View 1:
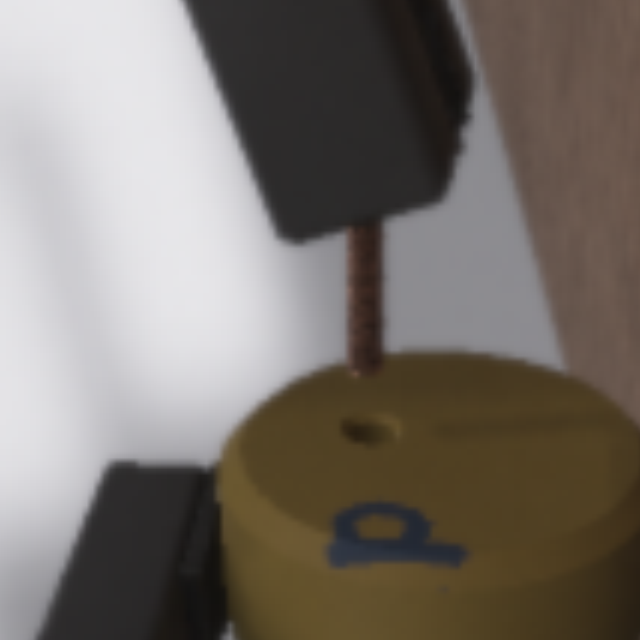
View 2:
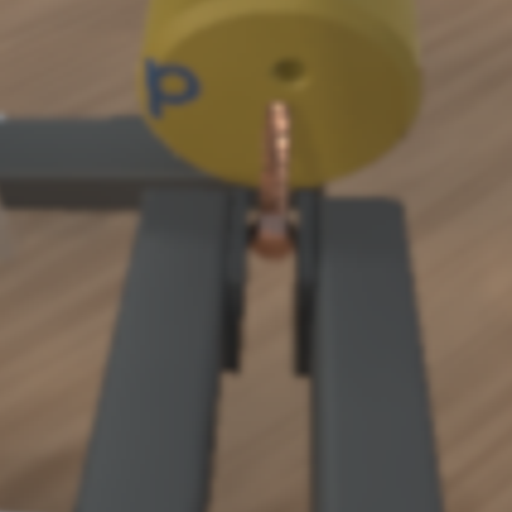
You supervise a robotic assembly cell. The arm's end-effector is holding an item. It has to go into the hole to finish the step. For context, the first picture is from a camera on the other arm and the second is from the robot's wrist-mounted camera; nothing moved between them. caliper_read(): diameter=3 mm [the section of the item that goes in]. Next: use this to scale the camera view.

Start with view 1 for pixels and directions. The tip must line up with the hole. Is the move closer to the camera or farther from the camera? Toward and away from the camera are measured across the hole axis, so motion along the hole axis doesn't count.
Farther
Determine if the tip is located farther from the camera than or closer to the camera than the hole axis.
Closer
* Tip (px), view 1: (366, 368)
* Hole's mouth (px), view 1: (371, 428)
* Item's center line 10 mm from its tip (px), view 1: (365, 250)
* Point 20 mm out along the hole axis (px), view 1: (370, 196)
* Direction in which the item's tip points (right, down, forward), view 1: [0.00, 0.90, 0.43]
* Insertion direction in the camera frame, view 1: [0.00, 0.90, 0.43]
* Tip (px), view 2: (277, 109)
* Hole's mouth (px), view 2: (290, 74)
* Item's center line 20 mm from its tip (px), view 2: (272, 246)
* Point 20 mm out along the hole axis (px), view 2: (286, 203)
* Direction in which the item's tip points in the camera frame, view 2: [0.04, -0.71, 0.70]
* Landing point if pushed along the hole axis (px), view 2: (279, 72)
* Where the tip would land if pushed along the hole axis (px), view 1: (366, 436)
